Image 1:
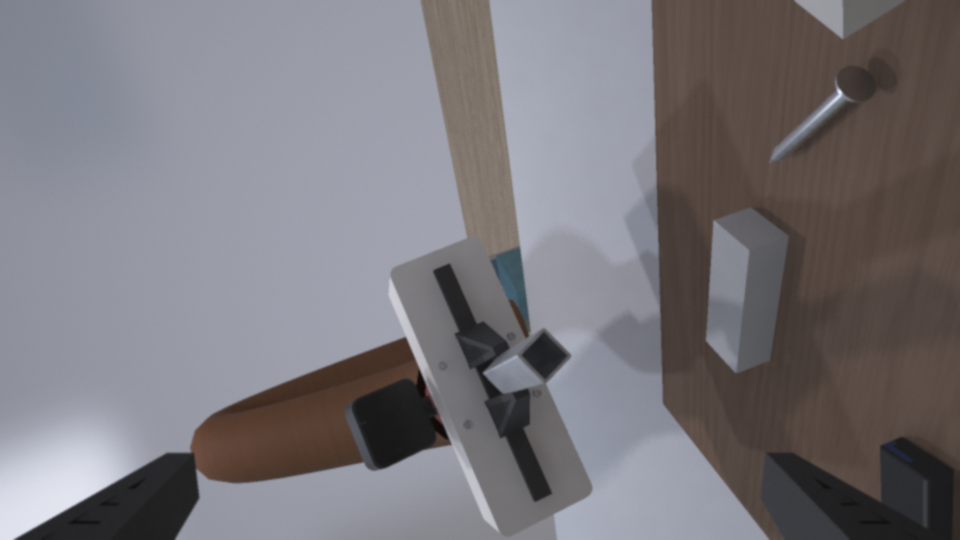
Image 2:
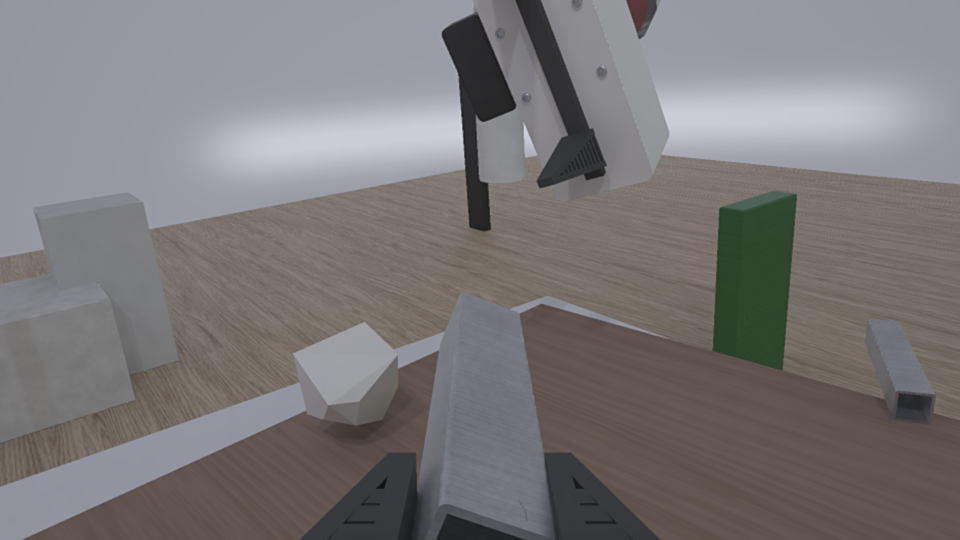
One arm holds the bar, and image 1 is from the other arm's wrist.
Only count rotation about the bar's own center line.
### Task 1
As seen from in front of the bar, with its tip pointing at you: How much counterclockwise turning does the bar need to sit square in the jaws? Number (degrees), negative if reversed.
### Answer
-21
